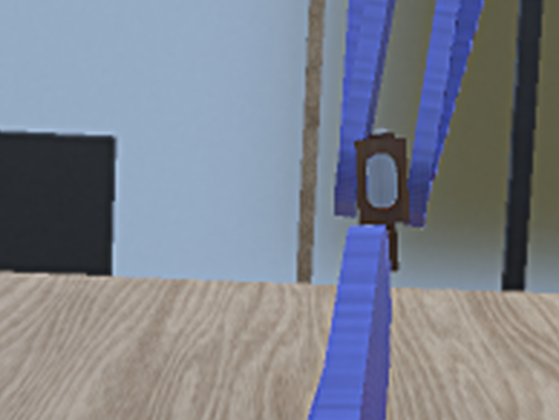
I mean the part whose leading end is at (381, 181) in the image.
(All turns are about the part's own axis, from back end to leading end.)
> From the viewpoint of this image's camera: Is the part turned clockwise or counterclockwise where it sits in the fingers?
Counterclockwise
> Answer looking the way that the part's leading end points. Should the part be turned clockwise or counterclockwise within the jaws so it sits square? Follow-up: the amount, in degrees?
11° counterclockwise
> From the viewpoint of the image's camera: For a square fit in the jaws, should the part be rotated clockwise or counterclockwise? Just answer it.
Clockwise
